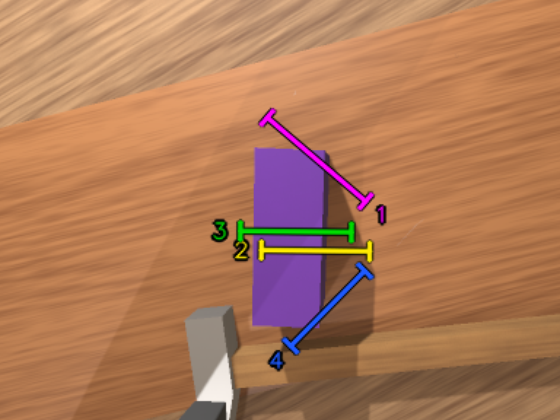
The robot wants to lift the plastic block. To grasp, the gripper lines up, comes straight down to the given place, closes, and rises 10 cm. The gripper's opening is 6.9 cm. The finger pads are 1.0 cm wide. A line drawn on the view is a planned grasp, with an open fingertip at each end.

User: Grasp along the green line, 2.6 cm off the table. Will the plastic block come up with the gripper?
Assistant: Yes
